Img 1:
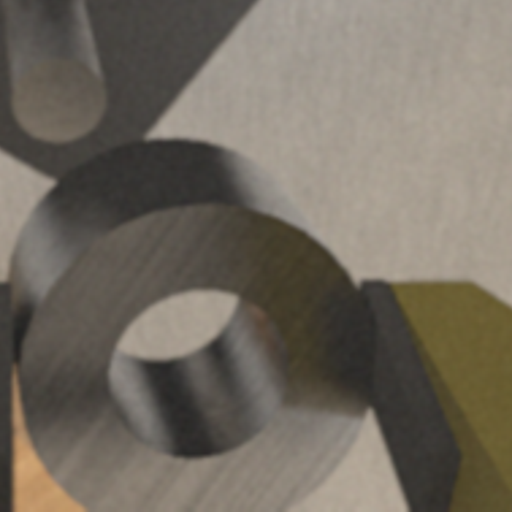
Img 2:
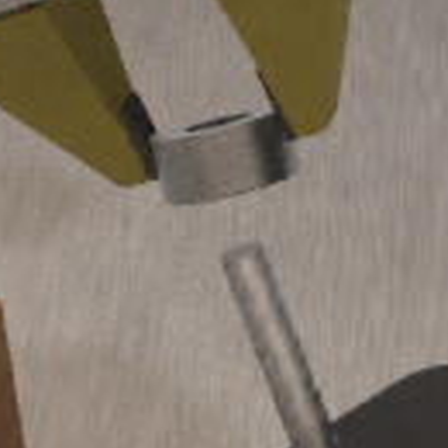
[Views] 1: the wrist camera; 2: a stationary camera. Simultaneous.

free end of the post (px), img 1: (59, 100)
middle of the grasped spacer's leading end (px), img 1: (162, 286)
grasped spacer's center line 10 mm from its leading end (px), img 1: (188, 348)
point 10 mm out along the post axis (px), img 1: (68, 153)
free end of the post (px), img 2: (241, 251)
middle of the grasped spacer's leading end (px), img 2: (234, 186)
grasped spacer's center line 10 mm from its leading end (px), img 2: (222, 140)
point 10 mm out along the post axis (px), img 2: (225, 208)
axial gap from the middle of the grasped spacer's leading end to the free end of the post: 17 mm
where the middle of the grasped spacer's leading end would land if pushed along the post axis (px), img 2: (262, 260)
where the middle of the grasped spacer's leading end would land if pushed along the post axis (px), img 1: (135, 180)
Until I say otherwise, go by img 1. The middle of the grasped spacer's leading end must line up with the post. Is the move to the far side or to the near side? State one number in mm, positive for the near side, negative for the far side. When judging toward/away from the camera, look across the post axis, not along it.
12
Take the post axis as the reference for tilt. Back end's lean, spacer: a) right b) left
a
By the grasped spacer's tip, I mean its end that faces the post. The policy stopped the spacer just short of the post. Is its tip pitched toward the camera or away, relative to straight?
Its tip is pitched away from the camera.
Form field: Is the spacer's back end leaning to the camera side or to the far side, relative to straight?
The back end leans 8.7° to the camera side.
